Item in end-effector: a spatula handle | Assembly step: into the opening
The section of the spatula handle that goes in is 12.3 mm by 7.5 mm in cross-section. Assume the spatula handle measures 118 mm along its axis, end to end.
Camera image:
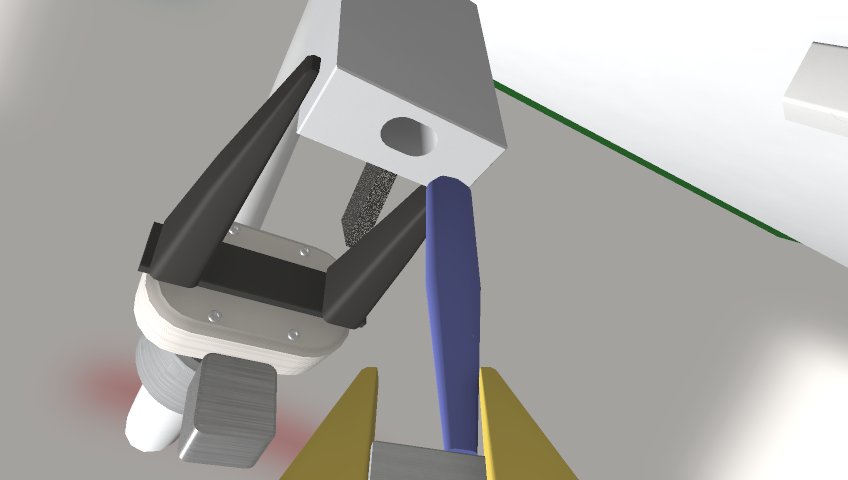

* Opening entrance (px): (409, 137)
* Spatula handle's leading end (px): (448, 183)
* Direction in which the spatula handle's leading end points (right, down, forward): [0.00, -0.65, 0.76]
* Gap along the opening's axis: 12 mm
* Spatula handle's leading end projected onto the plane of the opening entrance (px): (444, 153)
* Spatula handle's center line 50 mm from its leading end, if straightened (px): (467, 349)
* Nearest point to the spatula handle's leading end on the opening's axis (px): (411, 168)

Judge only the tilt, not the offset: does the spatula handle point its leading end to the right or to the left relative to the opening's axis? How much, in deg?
Right, 3°

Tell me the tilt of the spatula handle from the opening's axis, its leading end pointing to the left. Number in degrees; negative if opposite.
-3

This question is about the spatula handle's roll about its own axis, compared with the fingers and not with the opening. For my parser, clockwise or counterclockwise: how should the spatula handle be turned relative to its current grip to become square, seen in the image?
counterclockwise

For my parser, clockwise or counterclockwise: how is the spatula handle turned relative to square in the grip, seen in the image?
clockwise

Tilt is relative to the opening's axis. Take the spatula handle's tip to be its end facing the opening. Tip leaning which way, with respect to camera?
Away from the camera.

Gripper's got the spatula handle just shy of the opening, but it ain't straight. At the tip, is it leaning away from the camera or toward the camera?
Away

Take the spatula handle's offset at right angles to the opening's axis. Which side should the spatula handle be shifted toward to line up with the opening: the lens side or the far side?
the lens side

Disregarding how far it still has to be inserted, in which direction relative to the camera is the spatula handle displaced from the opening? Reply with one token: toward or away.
away

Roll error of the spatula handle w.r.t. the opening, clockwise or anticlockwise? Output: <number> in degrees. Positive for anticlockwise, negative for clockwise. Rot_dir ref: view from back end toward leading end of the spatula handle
17

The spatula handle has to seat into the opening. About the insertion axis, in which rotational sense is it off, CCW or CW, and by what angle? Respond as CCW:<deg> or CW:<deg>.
CCW:17
